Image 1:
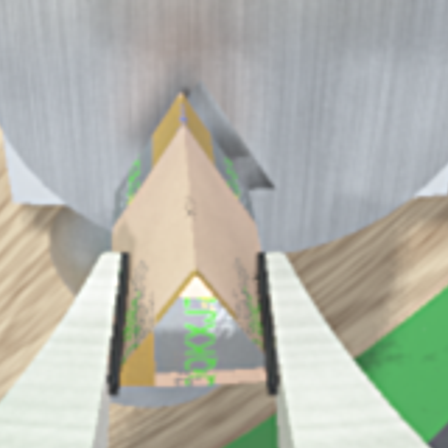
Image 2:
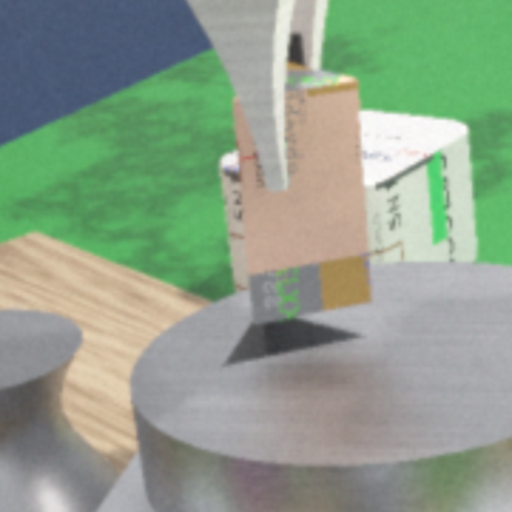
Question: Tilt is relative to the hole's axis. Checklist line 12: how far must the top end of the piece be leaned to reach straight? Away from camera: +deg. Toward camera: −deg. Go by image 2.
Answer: 3°
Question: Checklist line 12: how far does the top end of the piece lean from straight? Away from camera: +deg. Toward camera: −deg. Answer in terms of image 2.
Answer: -3°
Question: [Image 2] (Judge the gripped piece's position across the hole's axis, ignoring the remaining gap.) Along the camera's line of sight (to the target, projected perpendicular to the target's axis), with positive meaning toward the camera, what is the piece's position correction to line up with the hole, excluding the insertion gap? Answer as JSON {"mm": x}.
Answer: {"mm": 2}
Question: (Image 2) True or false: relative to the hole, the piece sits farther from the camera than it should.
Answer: True
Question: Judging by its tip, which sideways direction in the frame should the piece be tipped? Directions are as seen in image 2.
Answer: Right
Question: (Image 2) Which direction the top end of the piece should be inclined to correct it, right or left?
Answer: It should be inclined to the left.
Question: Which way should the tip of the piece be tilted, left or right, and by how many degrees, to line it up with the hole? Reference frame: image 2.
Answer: Right, 2 degrees
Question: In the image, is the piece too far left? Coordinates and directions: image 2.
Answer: No
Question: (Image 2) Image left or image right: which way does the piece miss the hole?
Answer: Image right
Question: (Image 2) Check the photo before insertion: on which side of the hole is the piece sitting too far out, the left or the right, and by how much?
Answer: The right, 5 mm
